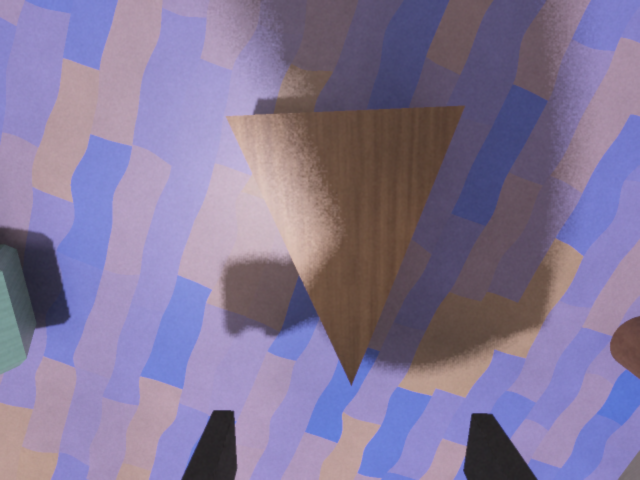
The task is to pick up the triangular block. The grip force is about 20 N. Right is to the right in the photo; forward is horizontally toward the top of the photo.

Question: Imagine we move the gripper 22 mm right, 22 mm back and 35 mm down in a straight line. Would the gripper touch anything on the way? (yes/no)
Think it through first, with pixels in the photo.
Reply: Path of the gripper's tip: [351, 441] to [402, 417]
Height above the table: 64 mm to 29 mm
Nothing is in the way.
Answer: no
